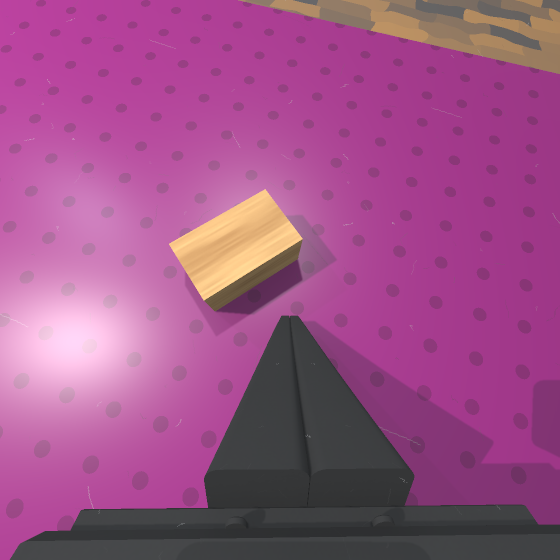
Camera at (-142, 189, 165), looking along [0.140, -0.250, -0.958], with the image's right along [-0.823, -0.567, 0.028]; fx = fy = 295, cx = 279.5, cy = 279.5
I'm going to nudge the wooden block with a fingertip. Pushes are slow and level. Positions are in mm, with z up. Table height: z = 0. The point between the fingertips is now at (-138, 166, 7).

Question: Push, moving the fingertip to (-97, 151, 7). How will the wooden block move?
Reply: It slides along with almost no turn.
